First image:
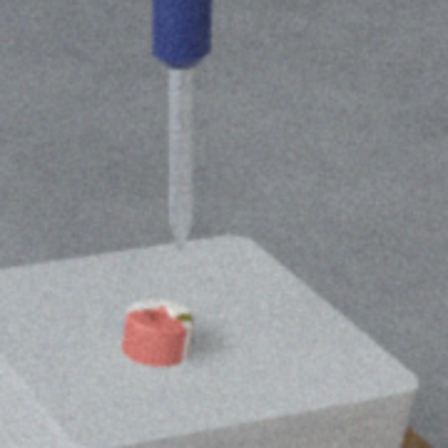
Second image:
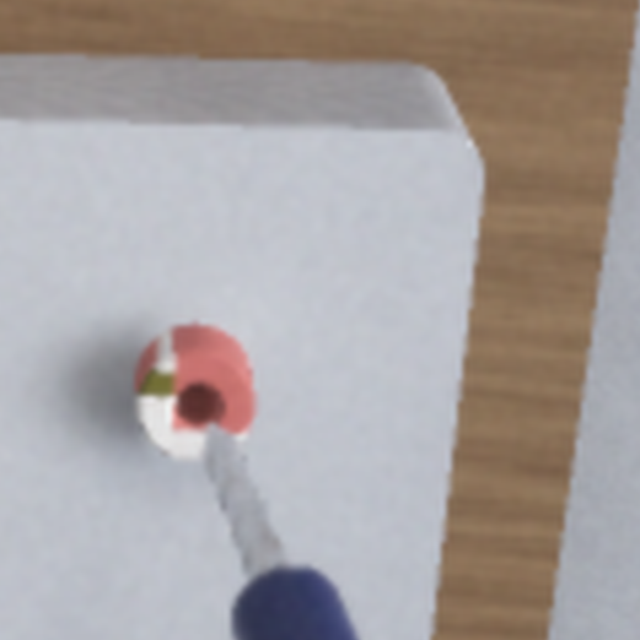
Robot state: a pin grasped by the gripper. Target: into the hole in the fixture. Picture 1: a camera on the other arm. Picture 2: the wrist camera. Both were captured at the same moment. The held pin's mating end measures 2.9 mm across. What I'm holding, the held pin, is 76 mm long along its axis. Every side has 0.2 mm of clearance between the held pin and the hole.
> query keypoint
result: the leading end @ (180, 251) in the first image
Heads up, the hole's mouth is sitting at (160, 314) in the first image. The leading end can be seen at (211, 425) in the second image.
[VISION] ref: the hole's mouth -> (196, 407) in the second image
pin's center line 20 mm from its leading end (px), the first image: (181, 108)
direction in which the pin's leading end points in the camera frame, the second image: [-0.12, -0.56, 0.82]
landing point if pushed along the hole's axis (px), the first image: (168, 326)
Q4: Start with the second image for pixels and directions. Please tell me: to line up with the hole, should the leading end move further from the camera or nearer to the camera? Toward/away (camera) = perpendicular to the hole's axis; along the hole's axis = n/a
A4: further
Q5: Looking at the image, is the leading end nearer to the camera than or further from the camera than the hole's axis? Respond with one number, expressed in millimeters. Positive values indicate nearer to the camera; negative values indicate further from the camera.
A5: +3
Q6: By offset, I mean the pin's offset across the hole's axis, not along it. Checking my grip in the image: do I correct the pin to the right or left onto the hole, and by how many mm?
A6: Left, 1 mm
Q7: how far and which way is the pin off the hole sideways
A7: 1 mm right
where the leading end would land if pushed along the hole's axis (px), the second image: (205, 367)
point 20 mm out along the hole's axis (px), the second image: (206, 515)
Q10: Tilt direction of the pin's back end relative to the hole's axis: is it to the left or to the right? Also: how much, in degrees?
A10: right, 7°
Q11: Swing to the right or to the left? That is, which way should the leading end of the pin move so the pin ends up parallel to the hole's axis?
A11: right
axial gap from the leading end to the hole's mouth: 12 mm
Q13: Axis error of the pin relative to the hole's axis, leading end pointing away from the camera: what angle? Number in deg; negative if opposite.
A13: -4
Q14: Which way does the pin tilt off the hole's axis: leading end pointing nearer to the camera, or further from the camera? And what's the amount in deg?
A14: nearer, 4°
